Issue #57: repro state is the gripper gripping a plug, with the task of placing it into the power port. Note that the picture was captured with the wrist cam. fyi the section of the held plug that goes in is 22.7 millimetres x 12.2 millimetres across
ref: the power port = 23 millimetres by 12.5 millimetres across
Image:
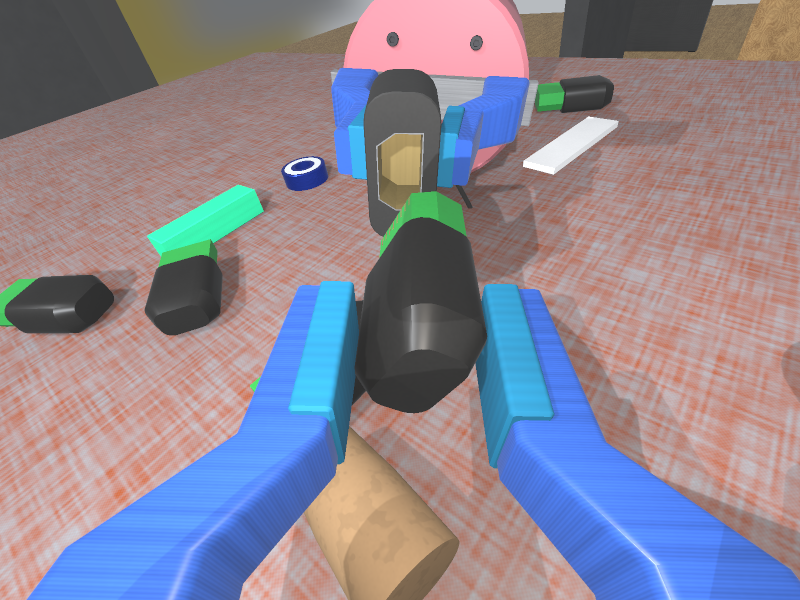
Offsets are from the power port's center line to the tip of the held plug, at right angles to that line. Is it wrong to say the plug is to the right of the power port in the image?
No
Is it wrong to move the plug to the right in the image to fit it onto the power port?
Yes
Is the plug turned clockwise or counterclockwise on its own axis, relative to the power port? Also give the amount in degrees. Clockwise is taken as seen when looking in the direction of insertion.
29° clockwise
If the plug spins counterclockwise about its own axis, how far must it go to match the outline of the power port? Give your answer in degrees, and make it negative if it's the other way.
29
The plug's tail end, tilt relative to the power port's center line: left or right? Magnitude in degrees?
0°
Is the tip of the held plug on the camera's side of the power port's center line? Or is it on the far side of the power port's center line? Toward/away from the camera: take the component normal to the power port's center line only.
Far side
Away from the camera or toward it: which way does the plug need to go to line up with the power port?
toward
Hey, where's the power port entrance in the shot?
(399, 174)
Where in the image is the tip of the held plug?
(416, 227)
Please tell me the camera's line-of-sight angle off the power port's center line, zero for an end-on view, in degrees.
26
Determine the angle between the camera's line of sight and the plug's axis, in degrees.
33
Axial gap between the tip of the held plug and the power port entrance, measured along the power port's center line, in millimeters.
21 mm
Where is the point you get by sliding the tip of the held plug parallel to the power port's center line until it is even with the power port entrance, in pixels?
(415, 188)
